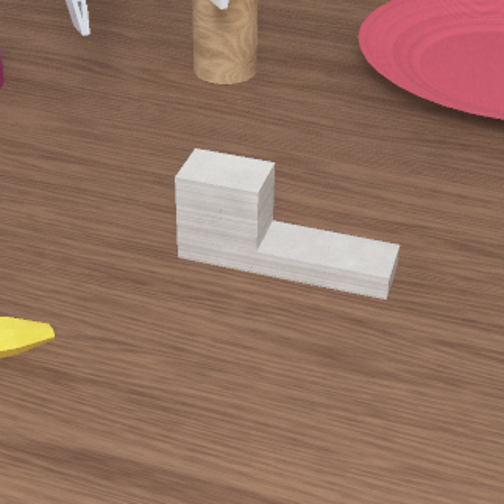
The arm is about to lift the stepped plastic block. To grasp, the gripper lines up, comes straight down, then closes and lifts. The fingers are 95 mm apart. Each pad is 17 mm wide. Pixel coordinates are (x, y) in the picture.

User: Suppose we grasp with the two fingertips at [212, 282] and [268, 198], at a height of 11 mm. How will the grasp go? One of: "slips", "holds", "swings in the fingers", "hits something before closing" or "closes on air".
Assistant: holds
